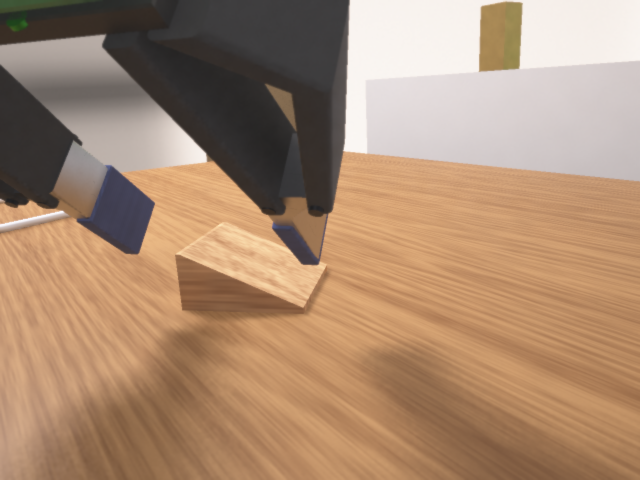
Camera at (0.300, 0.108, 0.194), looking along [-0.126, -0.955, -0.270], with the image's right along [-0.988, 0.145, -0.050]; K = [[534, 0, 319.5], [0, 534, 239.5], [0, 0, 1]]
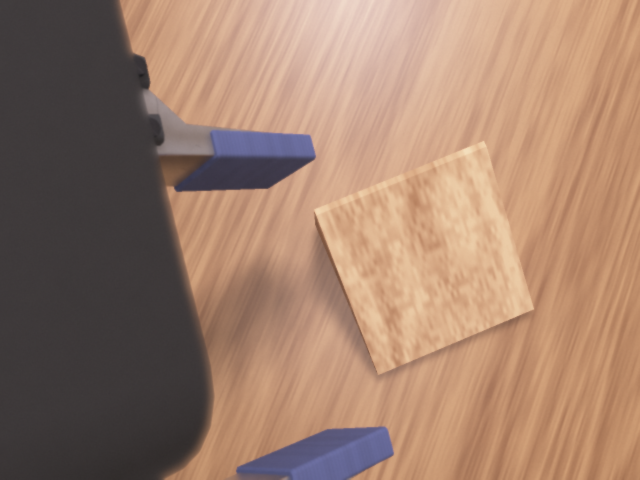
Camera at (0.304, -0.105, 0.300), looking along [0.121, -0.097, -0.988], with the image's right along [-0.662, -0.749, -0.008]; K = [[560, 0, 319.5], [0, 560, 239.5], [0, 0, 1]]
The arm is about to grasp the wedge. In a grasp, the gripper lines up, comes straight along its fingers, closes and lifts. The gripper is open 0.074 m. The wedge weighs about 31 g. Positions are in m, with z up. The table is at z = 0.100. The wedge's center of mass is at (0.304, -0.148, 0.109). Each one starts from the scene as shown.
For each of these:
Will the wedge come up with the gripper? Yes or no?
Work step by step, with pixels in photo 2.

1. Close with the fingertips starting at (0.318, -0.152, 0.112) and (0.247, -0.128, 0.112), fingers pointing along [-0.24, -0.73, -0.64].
Open fingertips: (400, 205) and (495, 411)
Their height above the table: 0.012 m
Way in: a finger hits the wedge at (316, 215).
Answer: No

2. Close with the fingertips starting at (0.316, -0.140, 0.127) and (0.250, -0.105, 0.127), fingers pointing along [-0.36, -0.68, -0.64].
Open fingertips: (383, 224) and (447, 465)
Their height above the table: 0.027 m
Way in: a finger hits the wedge at (323, 217).
Answer: No
